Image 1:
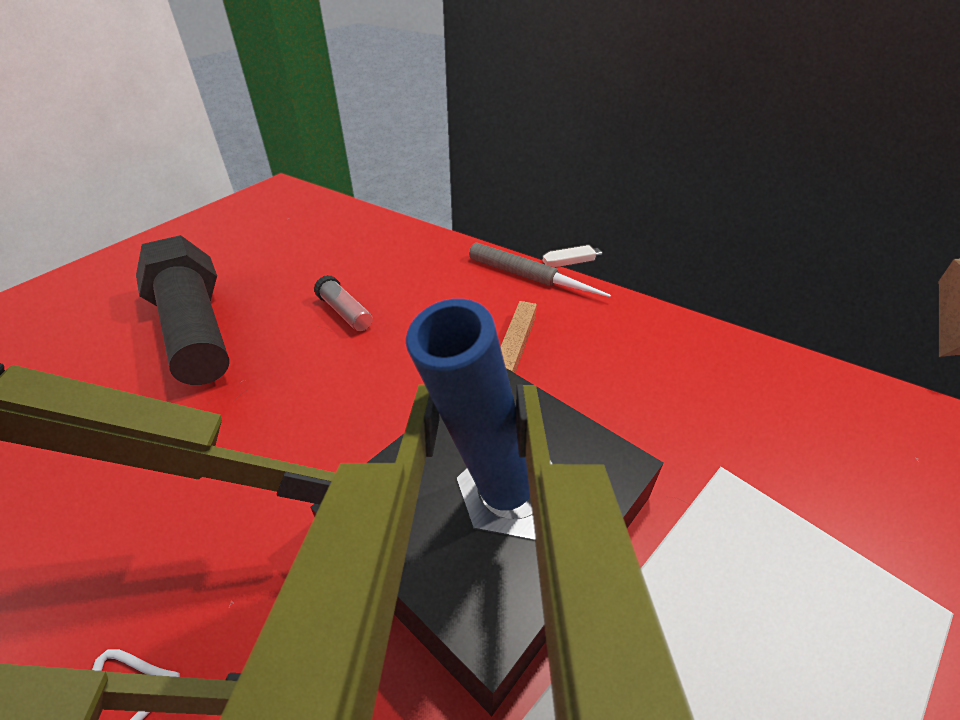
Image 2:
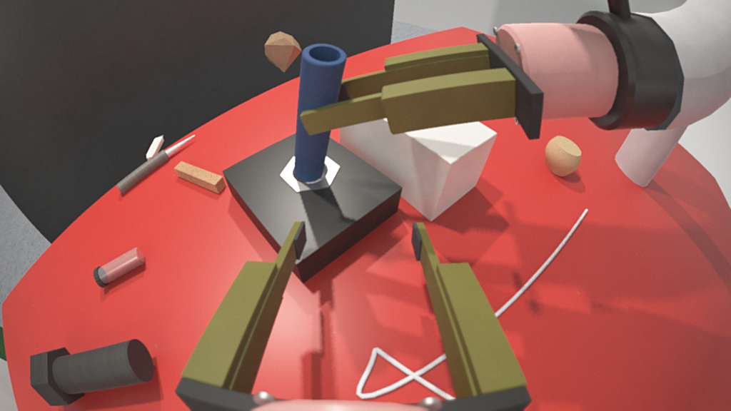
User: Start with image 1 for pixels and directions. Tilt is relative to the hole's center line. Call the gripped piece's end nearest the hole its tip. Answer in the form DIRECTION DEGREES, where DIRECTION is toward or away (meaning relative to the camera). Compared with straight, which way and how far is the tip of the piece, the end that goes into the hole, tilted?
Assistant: away 12.7

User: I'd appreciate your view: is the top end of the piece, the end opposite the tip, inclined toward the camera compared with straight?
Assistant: Yes

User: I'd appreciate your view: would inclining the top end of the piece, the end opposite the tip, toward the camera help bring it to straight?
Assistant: No

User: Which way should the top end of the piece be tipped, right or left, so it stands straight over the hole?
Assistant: It should be tipped right.

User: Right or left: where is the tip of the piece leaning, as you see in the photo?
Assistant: right

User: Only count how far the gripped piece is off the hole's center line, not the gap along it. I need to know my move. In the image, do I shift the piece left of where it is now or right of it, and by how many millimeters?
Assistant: Right of it, 2.6 mm

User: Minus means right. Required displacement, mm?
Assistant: -2.6 mm

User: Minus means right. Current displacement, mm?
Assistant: 2.6 mm
